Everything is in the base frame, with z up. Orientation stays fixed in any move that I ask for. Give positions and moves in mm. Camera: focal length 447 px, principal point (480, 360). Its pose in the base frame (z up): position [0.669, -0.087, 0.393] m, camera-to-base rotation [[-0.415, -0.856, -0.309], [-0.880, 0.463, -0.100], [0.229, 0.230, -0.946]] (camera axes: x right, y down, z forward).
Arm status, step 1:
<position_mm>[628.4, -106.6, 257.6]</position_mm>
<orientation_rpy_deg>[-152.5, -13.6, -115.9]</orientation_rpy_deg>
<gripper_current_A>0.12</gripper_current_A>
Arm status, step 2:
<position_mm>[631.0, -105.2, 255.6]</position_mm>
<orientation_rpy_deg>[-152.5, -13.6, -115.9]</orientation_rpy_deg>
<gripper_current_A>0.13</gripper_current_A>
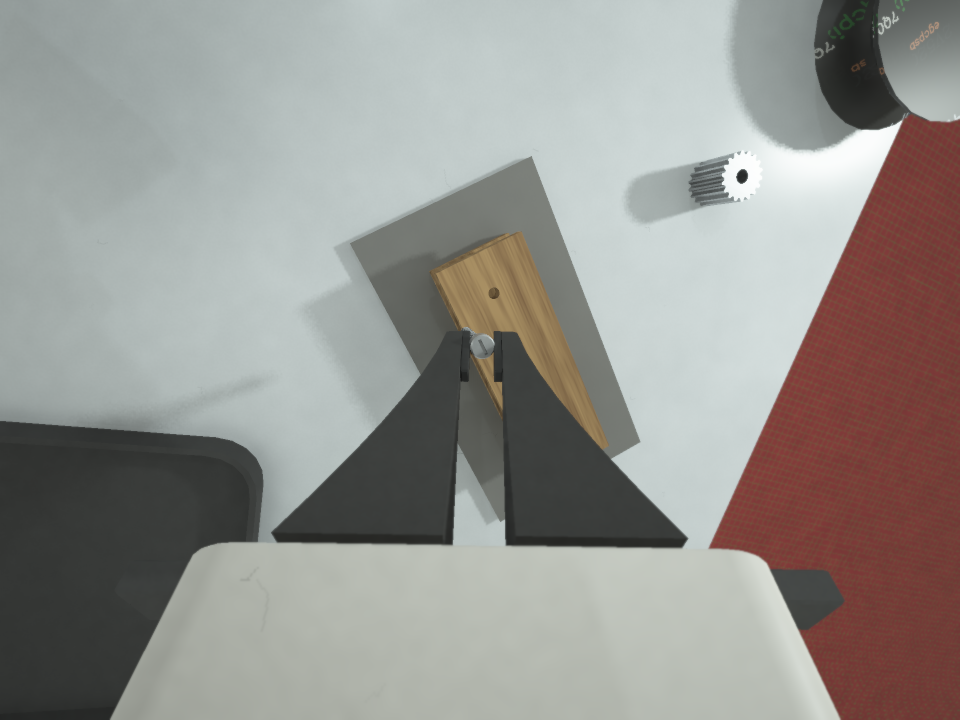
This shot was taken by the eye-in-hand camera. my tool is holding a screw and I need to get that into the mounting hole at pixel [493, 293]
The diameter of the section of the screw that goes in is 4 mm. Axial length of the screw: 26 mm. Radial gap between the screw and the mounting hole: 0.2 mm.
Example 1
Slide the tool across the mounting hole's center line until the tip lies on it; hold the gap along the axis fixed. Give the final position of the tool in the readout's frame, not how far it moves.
[636.7, -122.6, 255.6]

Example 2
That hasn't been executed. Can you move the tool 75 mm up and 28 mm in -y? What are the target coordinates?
[631.0, -133.2, 330.6]

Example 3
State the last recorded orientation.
[-152.5, -13.6, -115.9]
